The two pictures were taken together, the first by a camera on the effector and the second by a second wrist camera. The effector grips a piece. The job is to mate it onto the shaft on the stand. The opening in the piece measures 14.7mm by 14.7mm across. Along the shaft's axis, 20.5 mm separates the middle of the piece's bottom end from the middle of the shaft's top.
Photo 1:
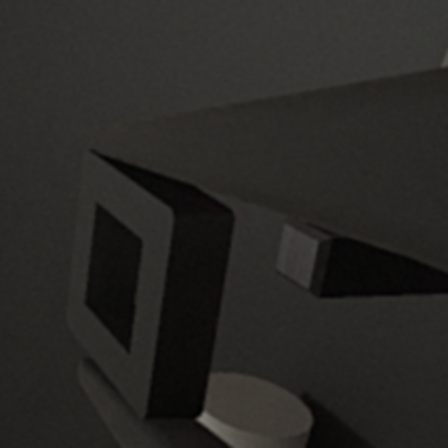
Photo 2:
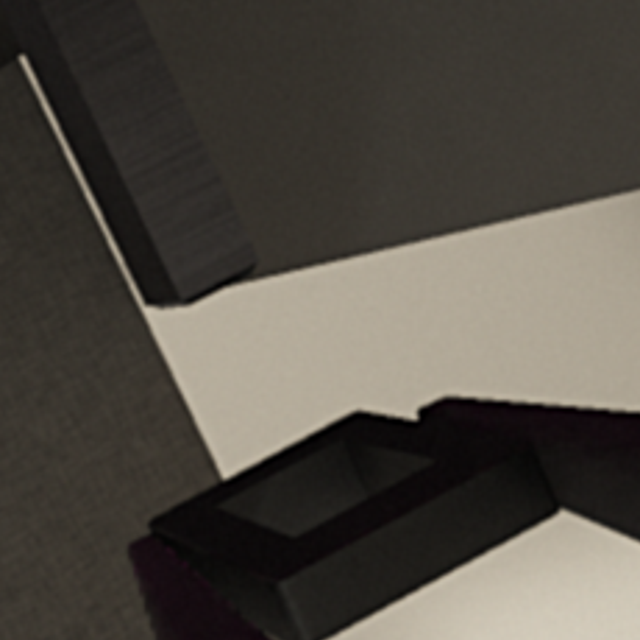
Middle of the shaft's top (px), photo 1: (296, 255)
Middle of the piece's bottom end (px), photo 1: (167, 274)
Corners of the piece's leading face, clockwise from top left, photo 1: (135, 146), (238, 211), (203, 422), (113, 323)
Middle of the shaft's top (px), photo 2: (205, 292)
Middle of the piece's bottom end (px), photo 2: (319, 484)
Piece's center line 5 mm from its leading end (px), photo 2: (339, 531)
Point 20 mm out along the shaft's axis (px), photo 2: (292, 474)
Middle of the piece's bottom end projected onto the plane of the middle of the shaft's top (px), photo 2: (226, 290)
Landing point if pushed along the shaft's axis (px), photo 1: (323, 269)
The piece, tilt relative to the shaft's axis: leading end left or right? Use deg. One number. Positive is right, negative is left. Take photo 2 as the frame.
2
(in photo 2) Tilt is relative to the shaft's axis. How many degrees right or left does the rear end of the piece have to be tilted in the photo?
2° right.
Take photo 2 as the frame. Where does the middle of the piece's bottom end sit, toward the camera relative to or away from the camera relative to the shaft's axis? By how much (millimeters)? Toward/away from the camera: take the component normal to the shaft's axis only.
Toward, 4.9 mm
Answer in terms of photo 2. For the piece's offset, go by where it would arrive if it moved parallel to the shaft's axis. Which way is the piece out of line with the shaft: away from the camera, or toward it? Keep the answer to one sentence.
It is out of line toward the camera.
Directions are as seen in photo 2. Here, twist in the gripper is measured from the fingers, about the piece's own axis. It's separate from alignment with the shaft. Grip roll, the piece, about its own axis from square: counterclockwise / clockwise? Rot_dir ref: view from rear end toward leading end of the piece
Clockwise
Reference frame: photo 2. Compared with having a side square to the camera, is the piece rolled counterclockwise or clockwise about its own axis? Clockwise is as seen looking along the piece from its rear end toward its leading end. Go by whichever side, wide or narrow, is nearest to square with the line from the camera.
Clockwise
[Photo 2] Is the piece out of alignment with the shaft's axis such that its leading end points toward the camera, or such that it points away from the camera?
Toward
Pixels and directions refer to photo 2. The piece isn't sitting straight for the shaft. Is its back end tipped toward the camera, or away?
Away
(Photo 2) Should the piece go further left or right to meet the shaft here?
left
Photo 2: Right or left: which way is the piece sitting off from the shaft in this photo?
right
